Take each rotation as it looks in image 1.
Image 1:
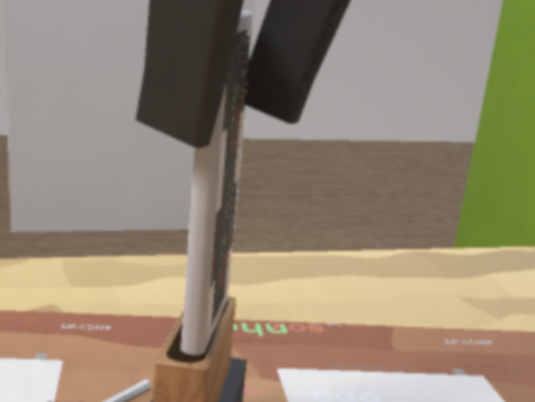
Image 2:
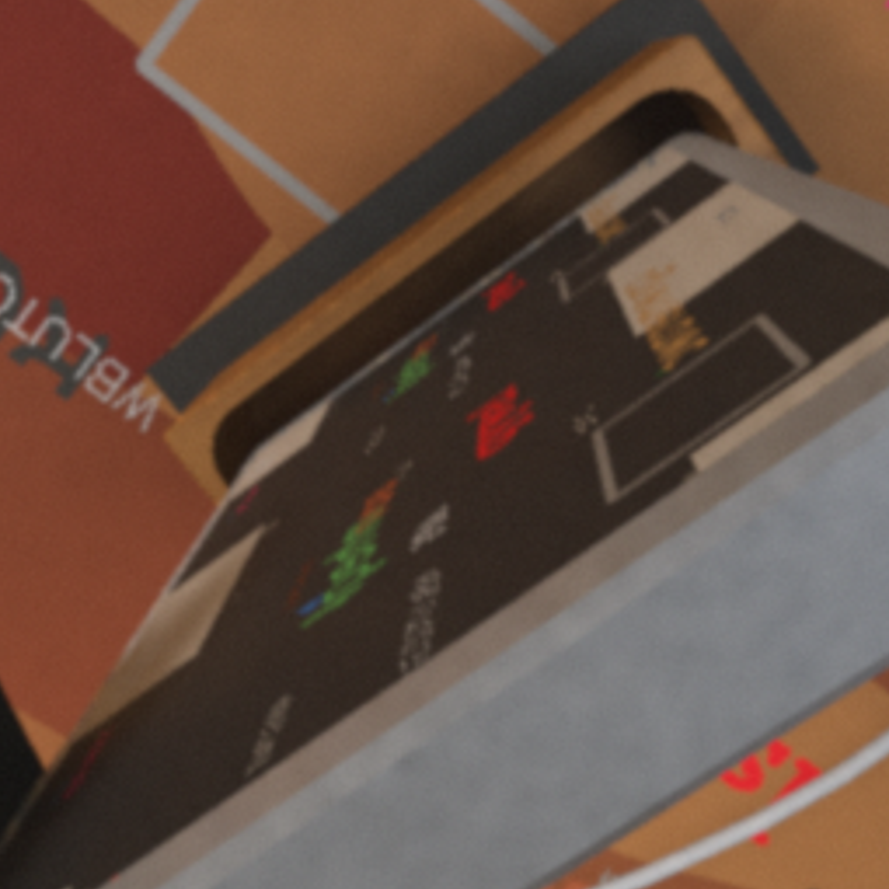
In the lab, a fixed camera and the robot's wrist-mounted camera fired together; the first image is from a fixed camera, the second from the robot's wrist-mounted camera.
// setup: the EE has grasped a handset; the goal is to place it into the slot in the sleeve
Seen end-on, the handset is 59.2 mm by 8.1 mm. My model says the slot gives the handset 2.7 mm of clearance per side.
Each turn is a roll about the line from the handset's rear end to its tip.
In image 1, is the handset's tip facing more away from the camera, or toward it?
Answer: Away

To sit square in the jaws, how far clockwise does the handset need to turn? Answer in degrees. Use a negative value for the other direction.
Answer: 20
